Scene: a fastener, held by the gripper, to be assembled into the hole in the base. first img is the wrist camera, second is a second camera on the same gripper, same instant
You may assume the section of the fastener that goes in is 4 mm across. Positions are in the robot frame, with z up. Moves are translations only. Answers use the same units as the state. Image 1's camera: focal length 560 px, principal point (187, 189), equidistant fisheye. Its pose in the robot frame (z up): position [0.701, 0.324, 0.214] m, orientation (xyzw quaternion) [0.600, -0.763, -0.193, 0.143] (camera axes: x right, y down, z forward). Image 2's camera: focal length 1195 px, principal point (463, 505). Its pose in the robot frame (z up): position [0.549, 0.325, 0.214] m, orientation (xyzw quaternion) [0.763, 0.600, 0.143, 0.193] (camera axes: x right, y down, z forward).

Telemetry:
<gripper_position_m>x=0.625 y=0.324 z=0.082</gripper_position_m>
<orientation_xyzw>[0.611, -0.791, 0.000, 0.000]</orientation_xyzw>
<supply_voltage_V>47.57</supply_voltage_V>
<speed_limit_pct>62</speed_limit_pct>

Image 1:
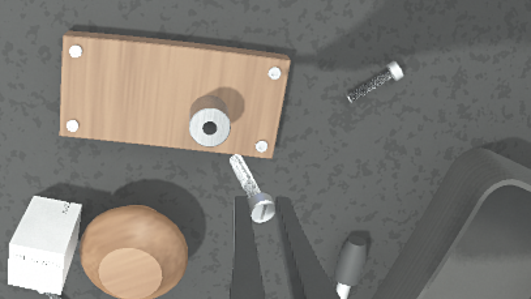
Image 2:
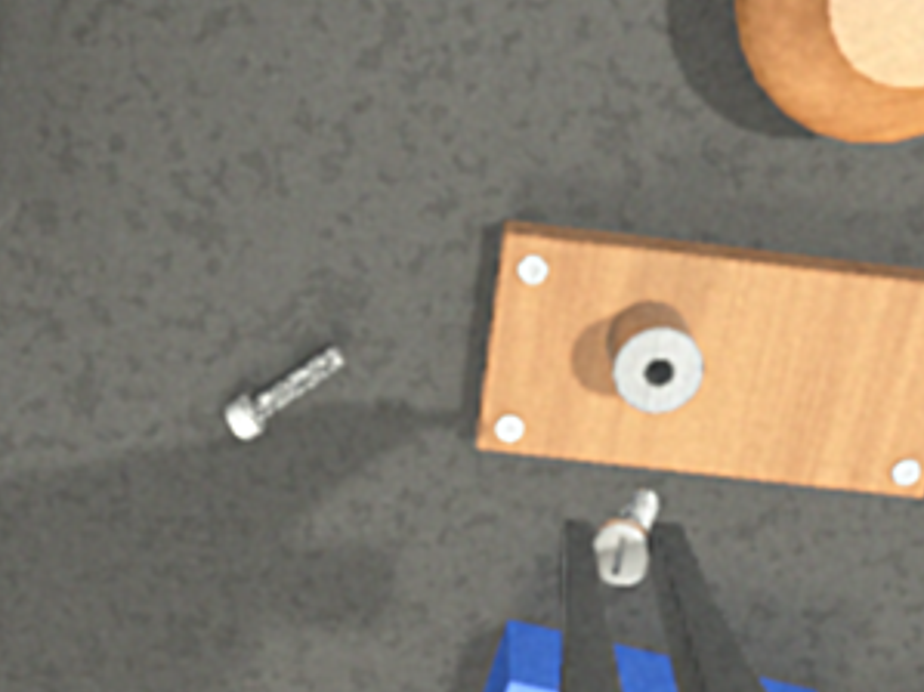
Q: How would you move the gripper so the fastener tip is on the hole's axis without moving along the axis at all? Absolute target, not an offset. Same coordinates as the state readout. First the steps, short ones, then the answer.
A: Now at x=0.625 y=0.324 z=0.082
Move by x=-0.003 y=0.008 z=0.000
x: 0.625 - 0.003 = 0.622
y: 0.324 + 0.008 = 0.332
z: 0.082 + 0.000 = 0.082
Answer: x=0.622 y=0.332 z=0.082

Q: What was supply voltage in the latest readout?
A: 47.57 V
